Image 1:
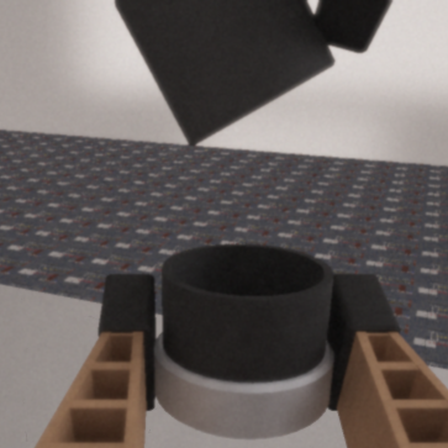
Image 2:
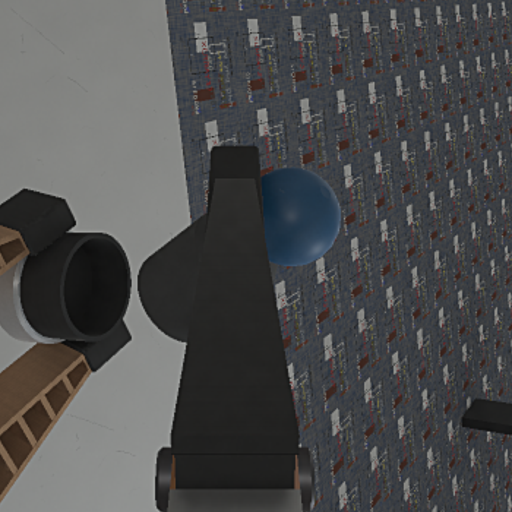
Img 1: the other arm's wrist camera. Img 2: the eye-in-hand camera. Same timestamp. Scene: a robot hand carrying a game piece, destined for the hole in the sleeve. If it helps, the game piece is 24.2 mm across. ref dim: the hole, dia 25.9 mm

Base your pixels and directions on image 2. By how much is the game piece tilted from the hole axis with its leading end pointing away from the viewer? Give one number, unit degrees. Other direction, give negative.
15
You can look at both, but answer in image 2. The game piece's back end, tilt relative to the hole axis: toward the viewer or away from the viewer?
Toward
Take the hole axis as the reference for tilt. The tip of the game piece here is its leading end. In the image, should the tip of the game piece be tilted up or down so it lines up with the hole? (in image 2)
up
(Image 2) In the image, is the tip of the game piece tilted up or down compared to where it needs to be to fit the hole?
down
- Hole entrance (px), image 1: [246, 268]
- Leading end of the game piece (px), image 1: [261, 107]
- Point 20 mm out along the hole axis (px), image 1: [252, 147]
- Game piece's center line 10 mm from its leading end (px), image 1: [230, 45]
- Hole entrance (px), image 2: [97, 286]
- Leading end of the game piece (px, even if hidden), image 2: [176, 297]
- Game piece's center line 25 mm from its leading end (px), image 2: [241, 251]
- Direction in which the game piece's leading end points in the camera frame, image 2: [-0.64, 0.53, 0.56]
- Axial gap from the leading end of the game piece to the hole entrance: 0.026 m
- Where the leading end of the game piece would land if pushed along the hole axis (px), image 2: [95, 293]
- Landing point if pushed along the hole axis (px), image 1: [252, 271]
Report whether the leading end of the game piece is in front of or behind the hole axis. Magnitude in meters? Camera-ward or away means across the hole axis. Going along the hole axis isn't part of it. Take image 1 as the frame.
0.002 m in front
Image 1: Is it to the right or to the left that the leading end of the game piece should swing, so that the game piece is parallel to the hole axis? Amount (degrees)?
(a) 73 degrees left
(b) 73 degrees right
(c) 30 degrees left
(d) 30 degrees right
c
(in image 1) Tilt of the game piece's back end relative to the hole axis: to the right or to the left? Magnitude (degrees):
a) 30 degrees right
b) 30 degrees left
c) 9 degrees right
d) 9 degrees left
b
